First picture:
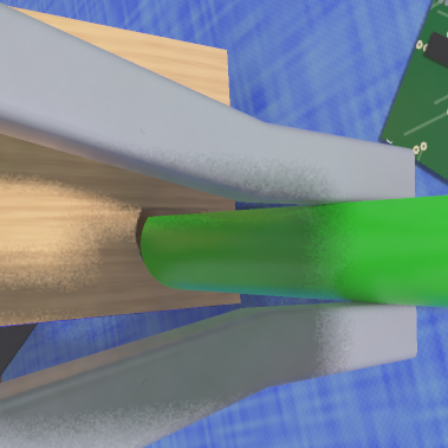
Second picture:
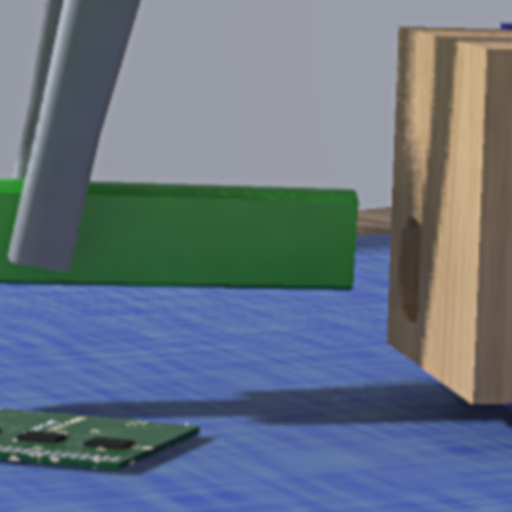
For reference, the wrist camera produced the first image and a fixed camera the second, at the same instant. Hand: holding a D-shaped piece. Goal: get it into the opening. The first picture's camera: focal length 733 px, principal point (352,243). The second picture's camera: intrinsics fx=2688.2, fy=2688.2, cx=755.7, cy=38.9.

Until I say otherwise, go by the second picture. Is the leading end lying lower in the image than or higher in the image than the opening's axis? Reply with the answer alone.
Higher
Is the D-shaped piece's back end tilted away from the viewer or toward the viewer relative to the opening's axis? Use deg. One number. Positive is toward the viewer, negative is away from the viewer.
-3
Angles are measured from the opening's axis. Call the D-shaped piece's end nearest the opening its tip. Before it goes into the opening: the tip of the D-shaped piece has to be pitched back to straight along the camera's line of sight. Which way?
Away from the lens
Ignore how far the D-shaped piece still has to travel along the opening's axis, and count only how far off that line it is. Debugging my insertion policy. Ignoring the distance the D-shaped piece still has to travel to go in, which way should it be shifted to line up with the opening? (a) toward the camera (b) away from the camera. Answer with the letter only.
a
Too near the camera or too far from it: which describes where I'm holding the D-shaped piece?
Too far from it.
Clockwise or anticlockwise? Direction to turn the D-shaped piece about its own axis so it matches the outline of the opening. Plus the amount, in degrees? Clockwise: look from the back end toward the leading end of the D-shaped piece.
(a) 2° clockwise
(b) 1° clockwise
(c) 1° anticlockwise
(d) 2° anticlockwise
d
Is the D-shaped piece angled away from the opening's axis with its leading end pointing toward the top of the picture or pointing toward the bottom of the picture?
Down
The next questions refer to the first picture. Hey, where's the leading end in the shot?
(182,243)
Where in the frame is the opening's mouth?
(177,235)
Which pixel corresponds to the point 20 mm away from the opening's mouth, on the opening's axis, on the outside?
(222,229)
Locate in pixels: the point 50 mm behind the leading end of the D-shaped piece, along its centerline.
(320,241)
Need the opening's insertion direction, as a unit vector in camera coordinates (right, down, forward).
[-0.71, 0.06, 0.71]
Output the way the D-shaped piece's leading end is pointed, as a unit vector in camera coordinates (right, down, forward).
[-0.69, 0.01, 0.72]
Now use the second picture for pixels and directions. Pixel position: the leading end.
(351,239)
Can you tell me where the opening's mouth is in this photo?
(411,270)
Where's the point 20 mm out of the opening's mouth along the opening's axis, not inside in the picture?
(318,271)
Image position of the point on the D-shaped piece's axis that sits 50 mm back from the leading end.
(111,234)
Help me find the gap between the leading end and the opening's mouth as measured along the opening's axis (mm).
12.6 mm
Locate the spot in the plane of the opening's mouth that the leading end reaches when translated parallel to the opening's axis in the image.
(408,239)
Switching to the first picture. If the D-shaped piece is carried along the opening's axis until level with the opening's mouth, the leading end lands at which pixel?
(155,247)
